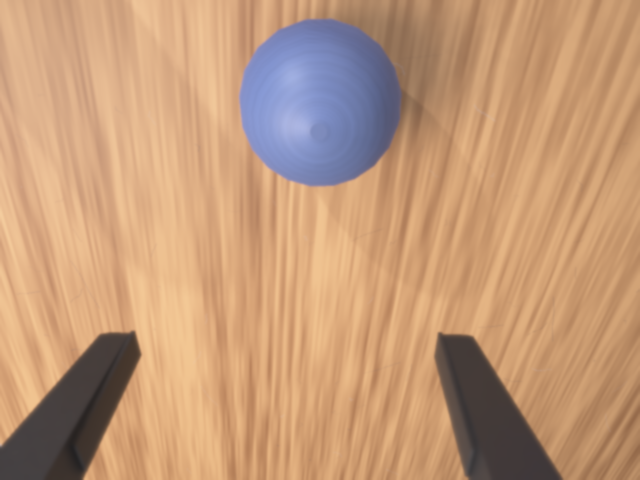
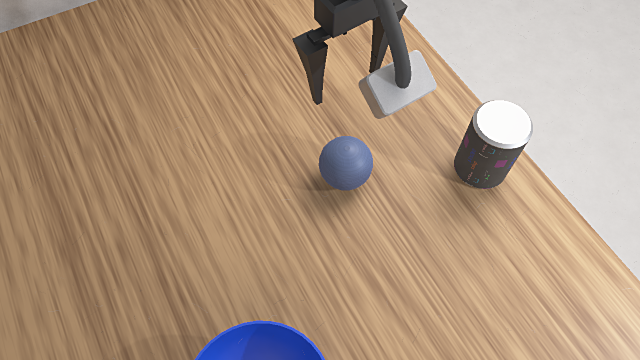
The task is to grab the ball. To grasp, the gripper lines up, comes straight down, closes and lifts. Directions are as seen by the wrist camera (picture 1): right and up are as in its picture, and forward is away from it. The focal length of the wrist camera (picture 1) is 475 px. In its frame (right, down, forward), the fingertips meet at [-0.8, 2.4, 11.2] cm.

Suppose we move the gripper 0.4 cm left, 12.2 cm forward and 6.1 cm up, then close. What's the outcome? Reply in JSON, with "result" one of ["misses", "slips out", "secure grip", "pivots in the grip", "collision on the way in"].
{"result": "collision on the way in"}
